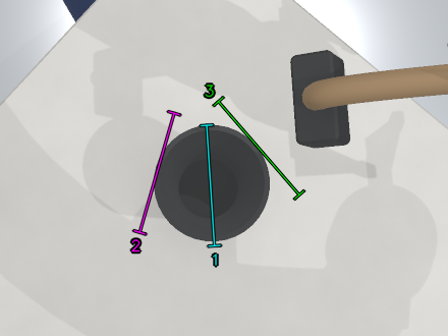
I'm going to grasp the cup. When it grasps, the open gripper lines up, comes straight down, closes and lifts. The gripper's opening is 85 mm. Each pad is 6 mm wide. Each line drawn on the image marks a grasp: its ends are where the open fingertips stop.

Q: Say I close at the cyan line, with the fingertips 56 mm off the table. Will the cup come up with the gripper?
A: Yes
